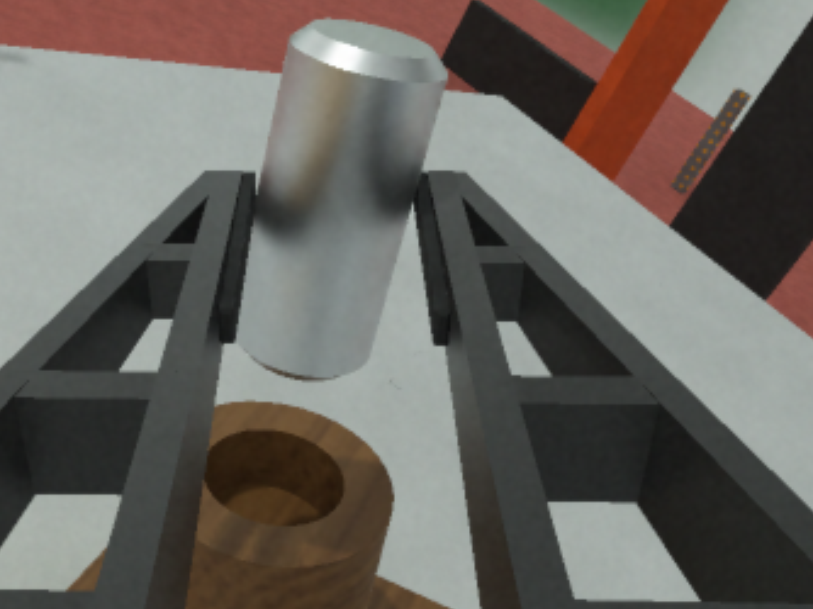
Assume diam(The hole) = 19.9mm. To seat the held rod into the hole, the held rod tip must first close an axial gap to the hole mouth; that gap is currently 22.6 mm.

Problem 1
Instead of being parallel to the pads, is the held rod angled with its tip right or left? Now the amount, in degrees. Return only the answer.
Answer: Left, 12°
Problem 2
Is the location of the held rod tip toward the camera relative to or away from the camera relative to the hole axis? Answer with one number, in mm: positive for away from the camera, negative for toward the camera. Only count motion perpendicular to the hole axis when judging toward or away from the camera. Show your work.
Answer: Tip at (297, 348), hole at (274, 474)
Gap along the axis ≈ 22.6 mm
Pushed straight in, it lands at (269, 491)
Its miss has a component of 17.4 px toward the camera
Scale that way ≈ 4.86 px/mm
Offset = 17.4 / 4.86 = 3.6 mm
Answer: -3.6
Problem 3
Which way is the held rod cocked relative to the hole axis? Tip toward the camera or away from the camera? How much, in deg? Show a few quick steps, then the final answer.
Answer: If it were straight, the held rod would be seen about 59° from end-on
It's seen about 59° from end-on
Its rear end leans 59 - 59 = 0°
Answer: 0°
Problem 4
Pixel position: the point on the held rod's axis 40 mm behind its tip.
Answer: (372, 40)
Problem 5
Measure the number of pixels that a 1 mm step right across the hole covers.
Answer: 7.2
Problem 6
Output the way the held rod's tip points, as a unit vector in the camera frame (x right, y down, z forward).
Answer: [-0.21, 0.90, 0.38]
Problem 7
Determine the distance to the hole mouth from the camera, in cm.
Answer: 13.6 cm
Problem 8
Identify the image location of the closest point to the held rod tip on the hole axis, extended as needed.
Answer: (301, 334)
